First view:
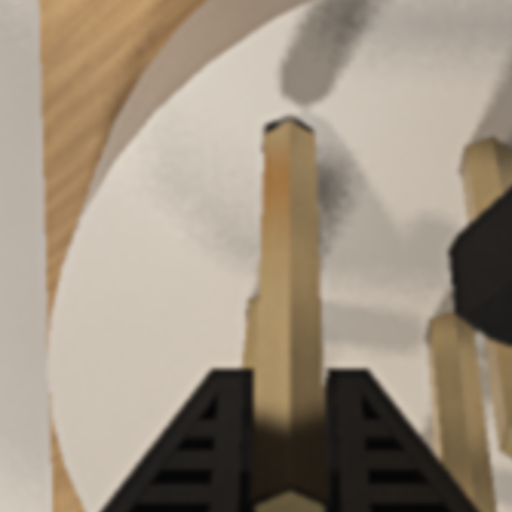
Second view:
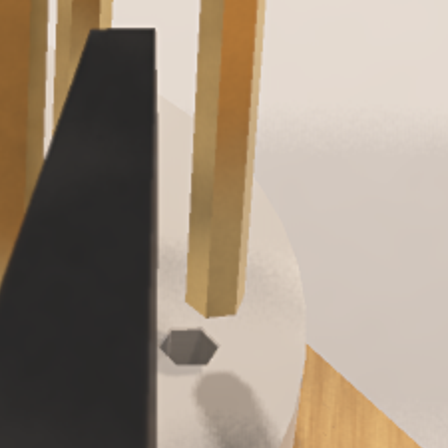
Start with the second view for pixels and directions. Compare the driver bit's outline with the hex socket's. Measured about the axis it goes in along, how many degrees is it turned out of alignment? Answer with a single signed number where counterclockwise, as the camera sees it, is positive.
+6 degrees

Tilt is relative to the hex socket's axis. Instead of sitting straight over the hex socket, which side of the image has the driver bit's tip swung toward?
Right

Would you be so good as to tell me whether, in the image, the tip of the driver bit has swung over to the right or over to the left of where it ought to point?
It has swung 2° over to the right.

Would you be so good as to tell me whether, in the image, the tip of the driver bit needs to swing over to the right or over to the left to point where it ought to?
It needs to swing 2° over to the left.

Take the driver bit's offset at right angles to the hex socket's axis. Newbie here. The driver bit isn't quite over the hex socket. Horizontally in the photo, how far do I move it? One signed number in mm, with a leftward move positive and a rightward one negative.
+2.9 mm

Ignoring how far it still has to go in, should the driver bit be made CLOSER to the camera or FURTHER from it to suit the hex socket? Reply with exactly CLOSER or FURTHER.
FURTHER

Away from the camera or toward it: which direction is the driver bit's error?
Toward the camera.

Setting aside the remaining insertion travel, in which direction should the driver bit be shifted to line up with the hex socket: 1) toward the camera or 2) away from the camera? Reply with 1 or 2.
2

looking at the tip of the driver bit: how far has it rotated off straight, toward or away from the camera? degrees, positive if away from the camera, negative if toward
+2°

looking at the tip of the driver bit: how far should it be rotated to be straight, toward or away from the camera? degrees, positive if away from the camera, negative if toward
-2°

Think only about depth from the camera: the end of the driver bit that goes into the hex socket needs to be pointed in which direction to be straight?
Toward the camera
